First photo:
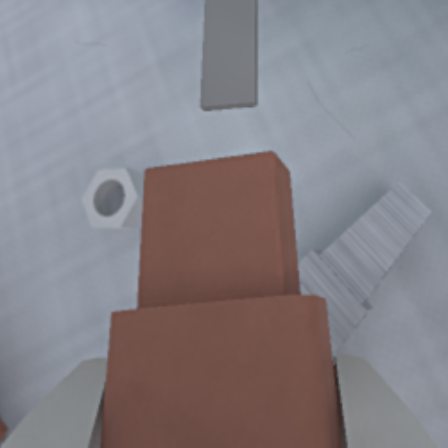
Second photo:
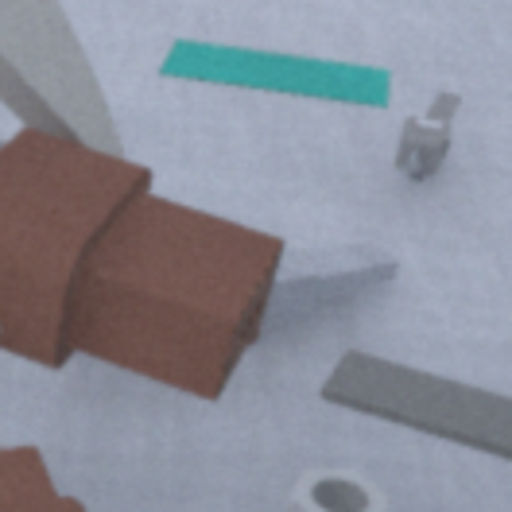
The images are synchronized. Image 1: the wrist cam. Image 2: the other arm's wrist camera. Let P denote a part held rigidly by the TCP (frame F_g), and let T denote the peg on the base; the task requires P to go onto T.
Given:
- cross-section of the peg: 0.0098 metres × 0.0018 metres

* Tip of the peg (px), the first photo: (228, 108)
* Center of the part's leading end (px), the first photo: (219, 169)
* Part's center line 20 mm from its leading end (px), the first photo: (222, 321)
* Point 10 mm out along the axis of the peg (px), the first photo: (226, 171)
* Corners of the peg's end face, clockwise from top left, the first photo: (202, 109), (253, 105), (255, 107), (204, 111)
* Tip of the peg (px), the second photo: (333, 372)
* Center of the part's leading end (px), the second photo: (252, 319)
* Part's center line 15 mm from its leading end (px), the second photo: (130, 275)
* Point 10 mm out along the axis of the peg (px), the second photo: (250, 346)
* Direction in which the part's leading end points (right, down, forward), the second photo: [0.91, 0.35, -0.21]
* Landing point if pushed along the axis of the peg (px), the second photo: (338, 346)
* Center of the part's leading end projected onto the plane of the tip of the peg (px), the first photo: (221, 102)
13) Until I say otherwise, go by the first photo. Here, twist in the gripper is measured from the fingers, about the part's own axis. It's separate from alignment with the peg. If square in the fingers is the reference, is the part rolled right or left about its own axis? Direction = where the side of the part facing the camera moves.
Left
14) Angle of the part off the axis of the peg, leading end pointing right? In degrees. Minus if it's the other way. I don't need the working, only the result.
-3
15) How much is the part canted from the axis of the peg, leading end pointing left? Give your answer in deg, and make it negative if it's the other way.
3
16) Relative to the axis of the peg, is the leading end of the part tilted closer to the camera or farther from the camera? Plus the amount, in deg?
8° farther
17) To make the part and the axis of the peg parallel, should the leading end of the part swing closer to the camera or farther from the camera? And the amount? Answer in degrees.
8° closer
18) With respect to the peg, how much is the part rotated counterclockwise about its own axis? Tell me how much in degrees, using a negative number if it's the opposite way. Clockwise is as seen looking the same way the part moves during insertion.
-3
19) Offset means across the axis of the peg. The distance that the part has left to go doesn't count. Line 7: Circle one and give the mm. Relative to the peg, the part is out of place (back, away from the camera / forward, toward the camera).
Forward, toward the camera, 3.4 mm
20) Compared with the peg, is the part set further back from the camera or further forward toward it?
Further forward
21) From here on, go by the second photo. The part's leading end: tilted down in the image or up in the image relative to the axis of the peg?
Down
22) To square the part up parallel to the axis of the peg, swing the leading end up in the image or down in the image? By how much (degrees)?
2° up
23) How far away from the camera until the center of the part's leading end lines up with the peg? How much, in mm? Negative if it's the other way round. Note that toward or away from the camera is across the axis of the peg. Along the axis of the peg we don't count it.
2.0
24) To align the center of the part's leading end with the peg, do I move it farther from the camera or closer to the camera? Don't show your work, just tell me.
Farther
